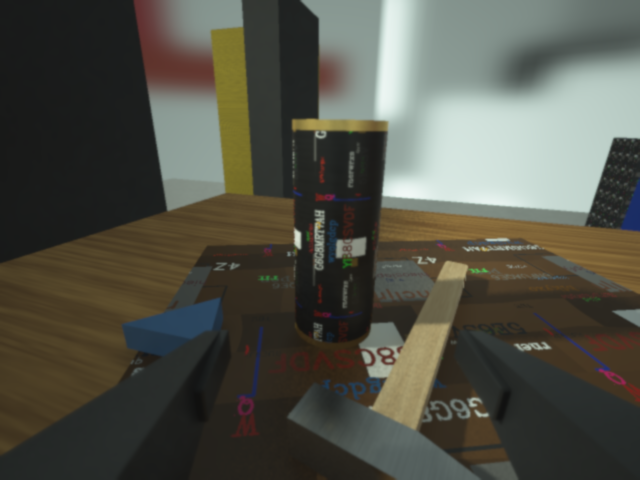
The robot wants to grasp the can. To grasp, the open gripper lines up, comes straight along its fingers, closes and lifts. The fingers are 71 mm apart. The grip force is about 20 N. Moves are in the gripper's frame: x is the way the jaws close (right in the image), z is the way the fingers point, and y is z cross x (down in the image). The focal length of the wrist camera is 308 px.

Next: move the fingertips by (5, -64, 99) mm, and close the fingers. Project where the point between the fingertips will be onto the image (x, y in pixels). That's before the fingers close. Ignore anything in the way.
(342, 126)

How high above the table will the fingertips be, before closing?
131 mm

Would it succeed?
Yes.

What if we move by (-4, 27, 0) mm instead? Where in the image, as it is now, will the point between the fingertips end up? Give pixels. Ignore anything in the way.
(328, 407)

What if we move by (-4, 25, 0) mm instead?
(330, 404)

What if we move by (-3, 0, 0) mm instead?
(334, 343)

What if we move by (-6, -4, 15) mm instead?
(323, 307)

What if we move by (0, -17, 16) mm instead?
(342, 272)
